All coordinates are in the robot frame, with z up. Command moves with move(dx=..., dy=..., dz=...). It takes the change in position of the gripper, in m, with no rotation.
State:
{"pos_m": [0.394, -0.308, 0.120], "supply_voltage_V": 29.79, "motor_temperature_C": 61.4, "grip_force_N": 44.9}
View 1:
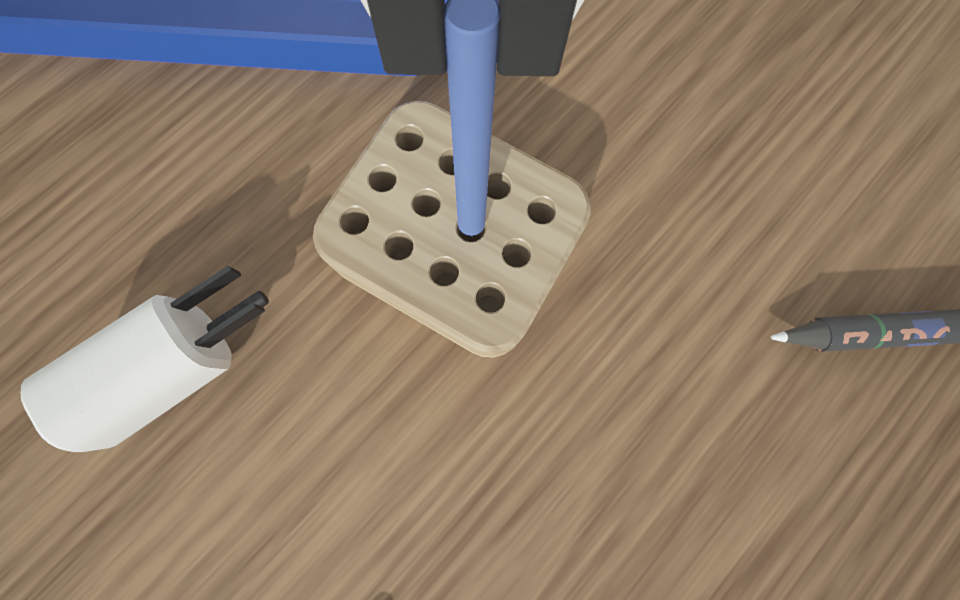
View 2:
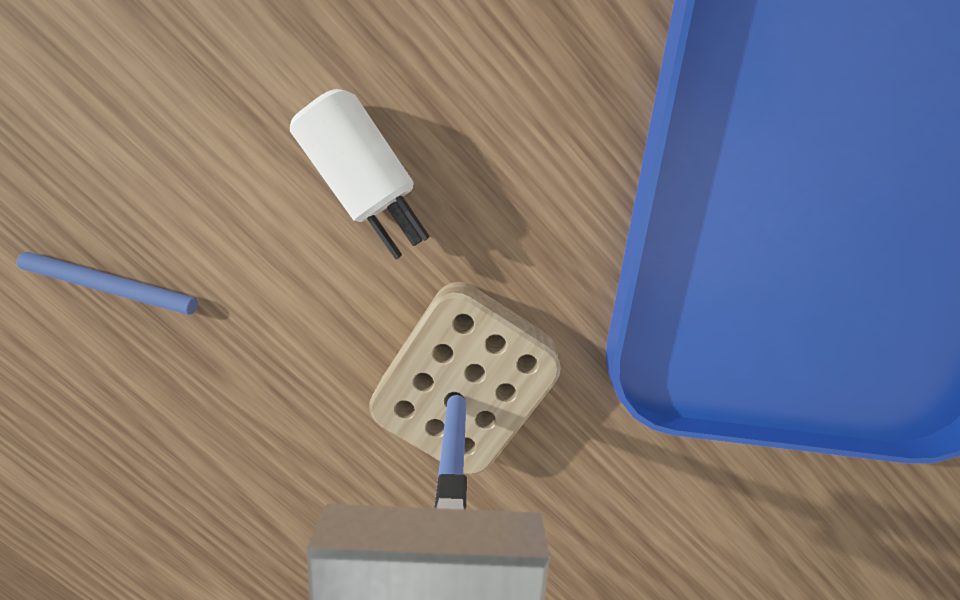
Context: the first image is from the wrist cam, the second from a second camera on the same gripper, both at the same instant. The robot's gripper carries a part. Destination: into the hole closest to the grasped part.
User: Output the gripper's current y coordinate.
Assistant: -0.308 m

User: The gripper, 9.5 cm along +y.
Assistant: move(dx=0.000, dy=0.095, dz=0.000)
